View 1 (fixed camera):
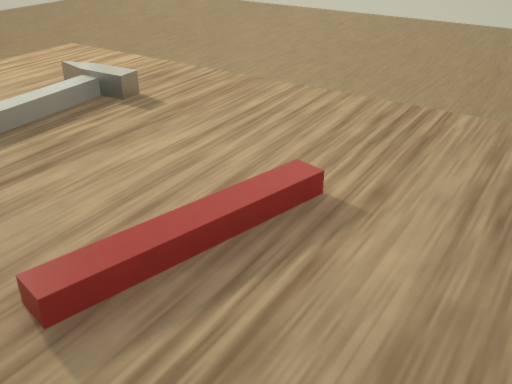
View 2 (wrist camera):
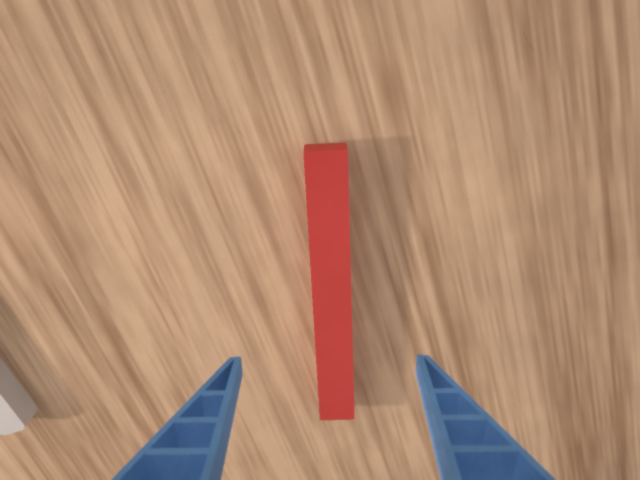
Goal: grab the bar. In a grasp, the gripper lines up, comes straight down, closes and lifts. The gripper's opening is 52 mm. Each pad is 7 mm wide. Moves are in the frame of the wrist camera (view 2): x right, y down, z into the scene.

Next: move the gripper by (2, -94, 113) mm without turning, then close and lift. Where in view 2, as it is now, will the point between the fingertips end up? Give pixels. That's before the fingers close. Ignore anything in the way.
(328, 130)

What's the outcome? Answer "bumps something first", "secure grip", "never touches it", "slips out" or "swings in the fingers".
never touches it

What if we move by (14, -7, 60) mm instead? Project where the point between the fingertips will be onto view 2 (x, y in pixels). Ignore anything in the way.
(359, 312)
